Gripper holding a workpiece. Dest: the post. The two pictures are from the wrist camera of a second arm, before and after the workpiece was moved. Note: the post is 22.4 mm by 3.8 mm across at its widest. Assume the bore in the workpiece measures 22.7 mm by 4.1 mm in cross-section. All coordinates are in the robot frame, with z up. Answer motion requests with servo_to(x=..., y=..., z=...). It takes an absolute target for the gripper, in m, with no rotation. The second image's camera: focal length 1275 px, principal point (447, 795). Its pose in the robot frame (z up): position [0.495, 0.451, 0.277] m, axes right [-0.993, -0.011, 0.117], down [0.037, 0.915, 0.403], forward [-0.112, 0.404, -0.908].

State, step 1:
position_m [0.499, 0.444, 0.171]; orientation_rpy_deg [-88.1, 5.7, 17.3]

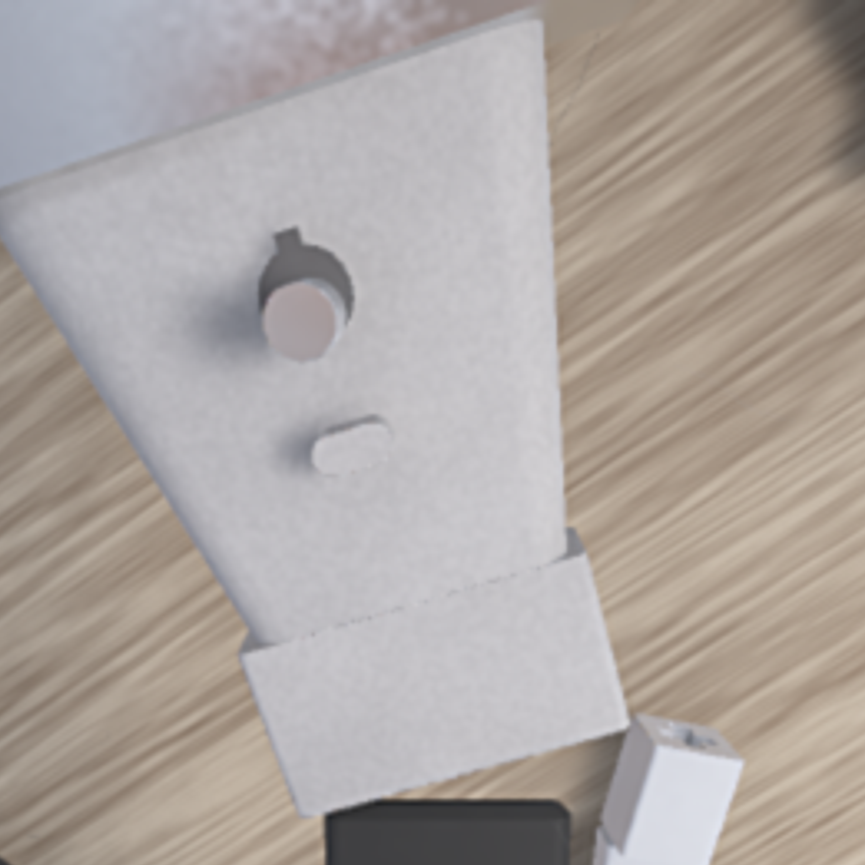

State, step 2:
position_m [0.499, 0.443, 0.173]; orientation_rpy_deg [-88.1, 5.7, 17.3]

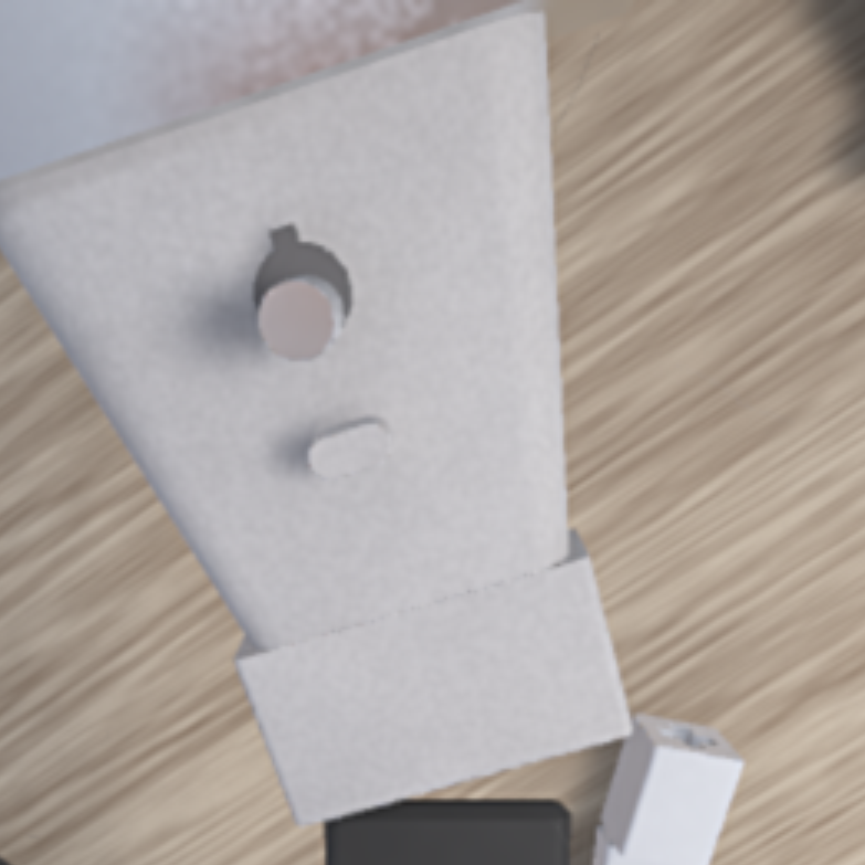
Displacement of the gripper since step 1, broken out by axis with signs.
[0.000, -0.001, 0.002]
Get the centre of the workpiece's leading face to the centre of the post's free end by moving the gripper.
servo_to(x=0.500, y=0.448, z=0.171)
